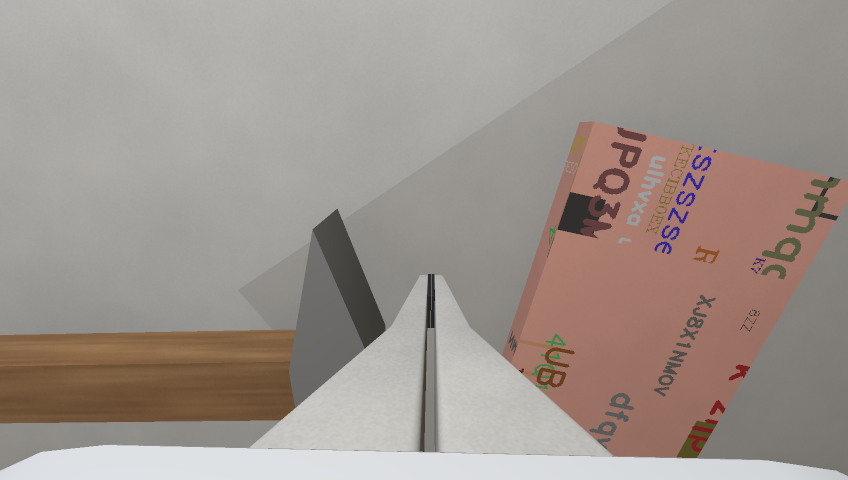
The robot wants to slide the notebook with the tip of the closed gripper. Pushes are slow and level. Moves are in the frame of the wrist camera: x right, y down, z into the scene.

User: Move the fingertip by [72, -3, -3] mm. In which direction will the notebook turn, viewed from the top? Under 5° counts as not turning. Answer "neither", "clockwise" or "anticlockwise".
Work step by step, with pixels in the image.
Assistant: The push goes from [431, 288] to [609, 283].
In the image, it goes mostly right.
The center of mass is at [633, 329].
The push's line passes above the center of mass.
Pushing right, above the center of mass, turns it clockwise.
Answer: clockwise

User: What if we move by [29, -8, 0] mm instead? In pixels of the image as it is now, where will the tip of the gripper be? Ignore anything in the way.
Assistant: [502, 268]
